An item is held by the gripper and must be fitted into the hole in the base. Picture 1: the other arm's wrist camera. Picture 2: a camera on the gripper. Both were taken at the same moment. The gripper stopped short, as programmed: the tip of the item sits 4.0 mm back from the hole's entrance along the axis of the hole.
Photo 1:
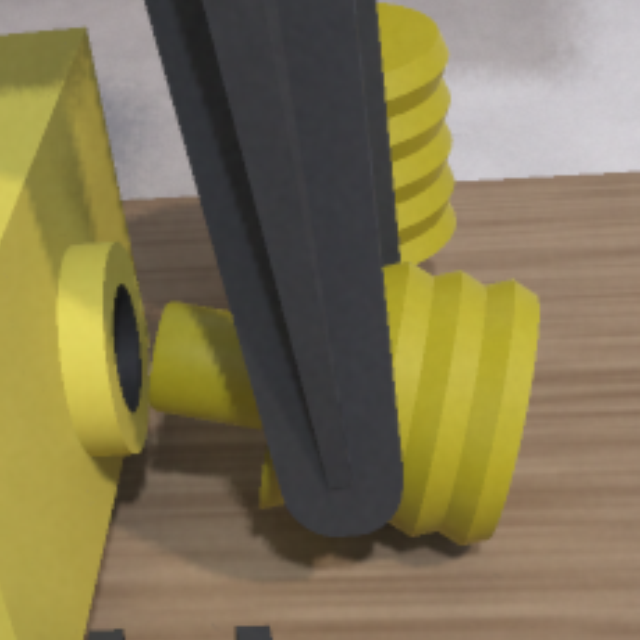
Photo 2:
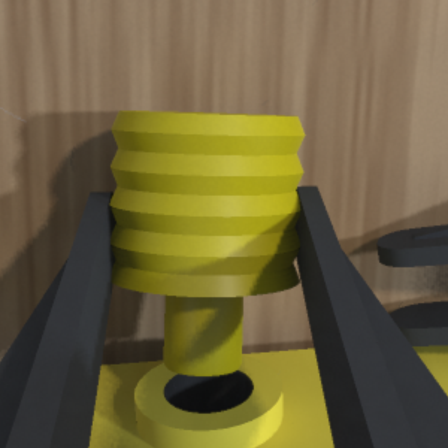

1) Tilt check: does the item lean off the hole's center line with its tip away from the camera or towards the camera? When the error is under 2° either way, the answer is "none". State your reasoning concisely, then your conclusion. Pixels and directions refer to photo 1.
If it were straight, the item would be seen about 79° from end-on
It's seen about 83° from end-on
Its rear end leans 83 - 79 = 4° away from the camera, so its tip points towards the camera
So: Towards
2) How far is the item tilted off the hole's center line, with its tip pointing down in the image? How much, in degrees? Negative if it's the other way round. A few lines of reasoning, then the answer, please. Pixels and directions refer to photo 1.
Tip at (160, 355)
30 mm back along its center line: (377, 394)
If it were straight, that would be at (380, 339)
The difference has a component of 55.1 px down in the image
At about 7.51 px/mm, that's 55.1 / 7.51 = 7.3 mm
Its rear end leans asin(7.3 / 30) = 14° that way, so its tip points up in the image
So: -14
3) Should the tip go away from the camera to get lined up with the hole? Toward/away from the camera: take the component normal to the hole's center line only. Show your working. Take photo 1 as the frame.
Photo 1: tip at (160, 355), hole at (127, 348)
Photo 2: tip at (202, 365), hole at (208, 388)
Let g be the gap along the axis, d the offset away from photo 1's camera, and s the offset downward in photo 1
s ≈ 1.2 mm
In photo 1 it looks 4.2 mm out along the axis: 0.98 g + 0.2 d = 4.2
In photo 2 it looks -0.9 mm across the axis (right is positive): -0.87 d + 0.49 s = -0.9
Solving: g = 3.9 mm, d = 1.7 mm
So: No
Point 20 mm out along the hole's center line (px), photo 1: (275, 338)
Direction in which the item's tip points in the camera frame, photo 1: [-0.98, -0.18, 0.00]
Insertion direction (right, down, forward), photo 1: [-0.99, 0.05, 0.10]
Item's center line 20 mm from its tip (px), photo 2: (205, 262)
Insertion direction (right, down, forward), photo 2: [0.02, 0.95, 0.32]
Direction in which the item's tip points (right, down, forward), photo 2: [-0.03, 1.00, 0.08]
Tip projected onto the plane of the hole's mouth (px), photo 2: (203, 383)
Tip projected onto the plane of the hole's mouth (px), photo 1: (131, 357)
